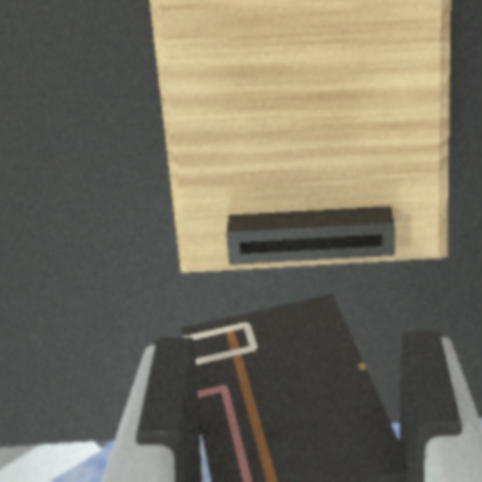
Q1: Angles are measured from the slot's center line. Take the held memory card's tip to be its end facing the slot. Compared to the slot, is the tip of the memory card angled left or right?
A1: Left.
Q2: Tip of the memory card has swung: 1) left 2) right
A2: 1
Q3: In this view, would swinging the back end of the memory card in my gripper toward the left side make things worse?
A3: No
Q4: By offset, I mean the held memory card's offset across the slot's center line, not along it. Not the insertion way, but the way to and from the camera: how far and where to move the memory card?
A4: 1 mm closer to the camera
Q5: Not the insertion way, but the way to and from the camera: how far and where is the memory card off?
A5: 1 mm too far from the camera
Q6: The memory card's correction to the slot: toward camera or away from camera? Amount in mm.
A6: Toward camera, 1 mm.
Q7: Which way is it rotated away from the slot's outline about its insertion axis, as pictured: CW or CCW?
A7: CW
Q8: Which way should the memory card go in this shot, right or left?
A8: It should go right.
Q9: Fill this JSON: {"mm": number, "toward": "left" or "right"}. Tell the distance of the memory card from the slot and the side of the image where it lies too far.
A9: {"mm": 9, "toward": "left"}
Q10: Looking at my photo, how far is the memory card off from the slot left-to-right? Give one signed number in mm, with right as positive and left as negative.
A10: -9 mm
